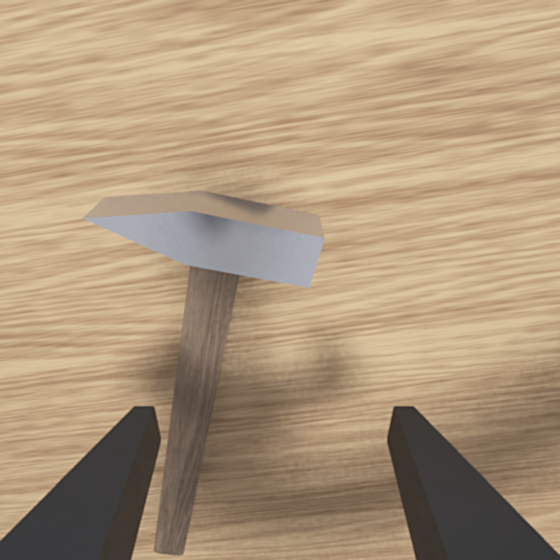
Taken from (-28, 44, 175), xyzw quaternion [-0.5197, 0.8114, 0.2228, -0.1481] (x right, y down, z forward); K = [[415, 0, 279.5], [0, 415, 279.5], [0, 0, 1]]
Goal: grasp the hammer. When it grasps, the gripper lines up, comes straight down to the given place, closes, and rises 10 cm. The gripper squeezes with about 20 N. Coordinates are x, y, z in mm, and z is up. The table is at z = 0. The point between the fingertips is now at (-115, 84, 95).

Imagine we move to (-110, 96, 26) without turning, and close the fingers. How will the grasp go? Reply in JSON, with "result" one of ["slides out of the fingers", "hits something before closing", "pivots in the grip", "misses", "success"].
{"result": "misses"}

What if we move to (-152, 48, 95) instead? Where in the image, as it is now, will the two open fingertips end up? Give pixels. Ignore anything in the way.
(325, 463) and (537, 462)

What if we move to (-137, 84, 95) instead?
(198, 467) and (411, 466)

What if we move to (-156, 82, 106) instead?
(231, 534) and (446, 533)

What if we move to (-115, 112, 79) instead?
(99, 407) and (299, 407)

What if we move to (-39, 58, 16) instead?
(156, 83) and (345, 85)

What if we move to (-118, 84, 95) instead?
(165, 430) and (393, 430)

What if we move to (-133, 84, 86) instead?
(196, 437) and (400, 437)
